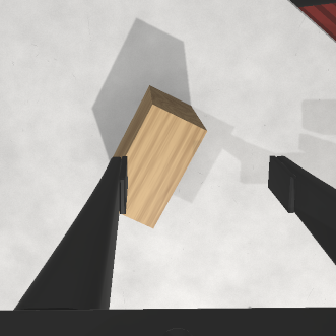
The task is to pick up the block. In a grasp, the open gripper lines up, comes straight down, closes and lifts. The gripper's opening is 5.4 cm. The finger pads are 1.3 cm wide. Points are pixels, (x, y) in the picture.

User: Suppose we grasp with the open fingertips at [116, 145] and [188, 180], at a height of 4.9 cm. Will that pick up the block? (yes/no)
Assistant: yes
